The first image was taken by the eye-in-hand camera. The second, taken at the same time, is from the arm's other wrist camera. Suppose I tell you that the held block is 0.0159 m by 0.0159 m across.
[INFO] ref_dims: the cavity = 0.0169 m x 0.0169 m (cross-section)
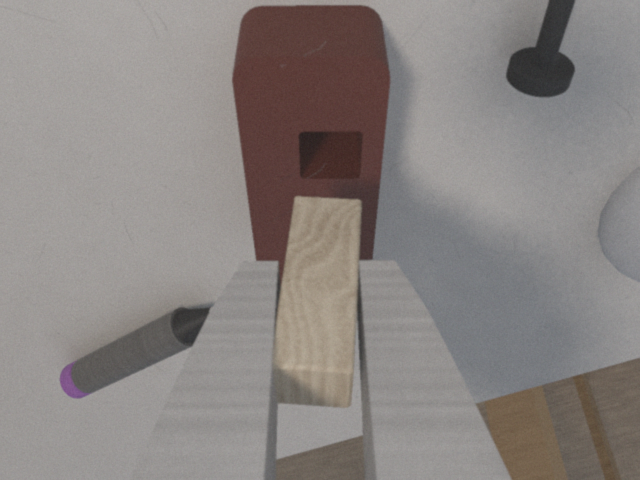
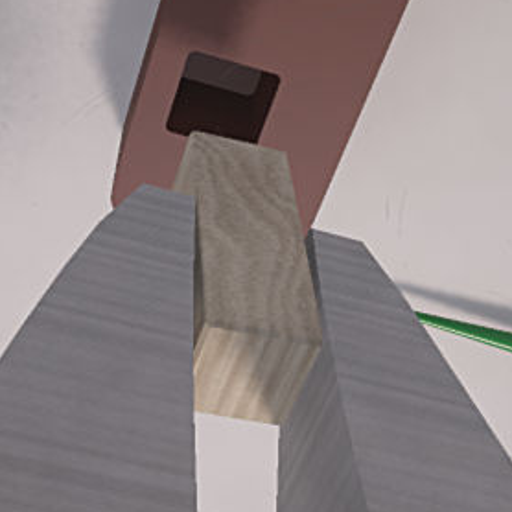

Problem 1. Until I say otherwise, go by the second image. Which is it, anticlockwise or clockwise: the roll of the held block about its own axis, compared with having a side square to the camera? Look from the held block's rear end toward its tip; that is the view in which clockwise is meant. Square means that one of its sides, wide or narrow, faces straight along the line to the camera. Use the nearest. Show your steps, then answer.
Across its tip, its midline runs from [181, 170] to [268, 189]
Square to the camera, that would run from [179, 185] to [270, 174]
So it's rolled about 23° clockwise
So: clockwise

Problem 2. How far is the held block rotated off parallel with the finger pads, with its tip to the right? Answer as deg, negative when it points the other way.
-5

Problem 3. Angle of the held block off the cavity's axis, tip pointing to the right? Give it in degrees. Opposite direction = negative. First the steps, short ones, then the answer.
Tip at [225, 179]
30 mm back along its center line: [239, 300]
If it were straight, that would be at [221, 297]
The difference has a component of 18.2 px to the right
At about 7.22 px/mm, that's 18.2 / 7.22 = 2.5 mm
Its rear end leans asin(2.5 / 30) = 5° that way, so its tip points to the left
So: -5

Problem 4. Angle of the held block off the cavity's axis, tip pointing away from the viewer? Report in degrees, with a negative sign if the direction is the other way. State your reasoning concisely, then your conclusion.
If it were straight, the held block would be seen about 33° from end-on
It's seen about 34° from end-on
Its rear end leans 34 - 33 = 1° away from the viewer, so its tip points toward the viewer
So: -1

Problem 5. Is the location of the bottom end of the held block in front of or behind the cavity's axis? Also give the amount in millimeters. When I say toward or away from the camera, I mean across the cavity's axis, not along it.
behind, 0.7 mm
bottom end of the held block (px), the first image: [328, 219]
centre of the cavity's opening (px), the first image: [330, 156]
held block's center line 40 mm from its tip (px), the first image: [314, 364]
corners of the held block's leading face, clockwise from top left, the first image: [297, 196], [359, 199], [356, 240], [299, 237]
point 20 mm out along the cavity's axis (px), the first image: [332, 209]
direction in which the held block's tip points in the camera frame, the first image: [0.08, -0.75, 0.65]
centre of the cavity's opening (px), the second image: [222, 103]
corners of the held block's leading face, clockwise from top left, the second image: [194, 132], [282, 152], [254, 224], [169, 206]
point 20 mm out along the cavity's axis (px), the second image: [220, 163]
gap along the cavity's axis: 23.9 mm
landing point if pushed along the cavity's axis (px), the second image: [227, 107]
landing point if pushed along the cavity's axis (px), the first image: [326, 154]

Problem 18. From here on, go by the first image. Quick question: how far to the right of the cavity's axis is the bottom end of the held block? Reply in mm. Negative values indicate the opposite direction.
-1.1

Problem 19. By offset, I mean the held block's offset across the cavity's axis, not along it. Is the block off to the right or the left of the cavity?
It's off to the left.
